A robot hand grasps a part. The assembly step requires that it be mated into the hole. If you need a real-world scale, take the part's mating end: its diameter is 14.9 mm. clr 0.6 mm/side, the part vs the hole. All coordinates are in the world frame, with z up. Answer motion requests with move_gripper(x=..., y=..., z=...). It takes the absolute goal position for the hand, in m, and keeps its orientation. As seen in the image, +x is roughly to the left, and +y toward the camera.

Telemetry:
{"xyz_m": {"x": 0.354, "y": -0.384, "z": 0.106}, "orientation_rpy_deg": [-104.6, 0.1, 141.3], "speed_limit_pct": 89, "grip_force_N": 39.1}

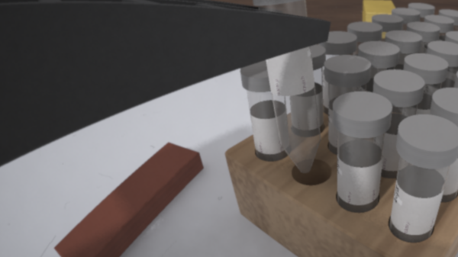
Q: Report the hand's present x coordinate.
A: 0.354
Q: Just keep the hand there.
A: move_gripper(x=0.354, y=-0.384, z=0.106)
